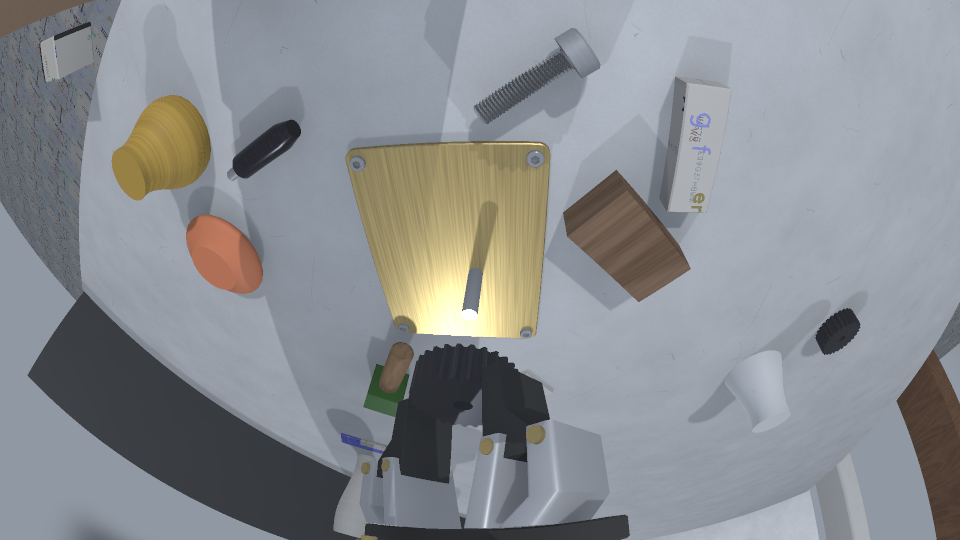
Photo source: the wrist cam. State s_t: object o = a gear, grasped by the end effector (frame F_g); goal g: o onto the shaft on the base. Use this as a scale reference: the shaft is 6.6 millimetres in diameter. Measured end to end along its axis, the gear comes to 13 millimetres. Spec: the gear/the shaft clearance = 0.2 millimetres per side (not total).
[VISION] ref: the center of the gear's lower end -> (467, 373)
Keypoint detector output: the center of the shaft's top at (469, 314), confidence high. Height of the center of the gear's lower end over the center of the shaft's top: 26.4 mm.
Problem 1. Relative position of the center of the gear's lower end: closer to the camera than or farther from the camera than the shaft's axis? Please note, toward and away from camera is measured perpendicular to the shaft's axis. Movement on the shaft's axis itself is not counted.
Farther

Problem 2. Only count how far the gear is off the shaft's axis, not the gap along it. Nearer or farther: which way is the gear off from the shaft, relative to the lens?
Farther

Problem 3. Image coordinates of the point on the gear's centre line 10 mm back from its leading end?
(463, 398)

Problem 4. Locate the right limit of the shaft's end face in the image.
(477, 315)

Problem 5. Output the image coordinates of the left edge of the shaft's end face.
(461, 313)

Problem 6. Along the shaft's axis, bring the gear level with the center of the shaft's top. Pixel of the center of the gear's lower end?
(474, 319)

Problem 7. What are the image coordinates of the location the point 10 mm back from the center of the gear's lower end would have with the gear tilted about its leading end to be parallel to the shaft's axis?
(463, 398)

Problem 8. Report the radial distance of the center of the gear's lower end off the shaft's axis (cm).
0.31 cm
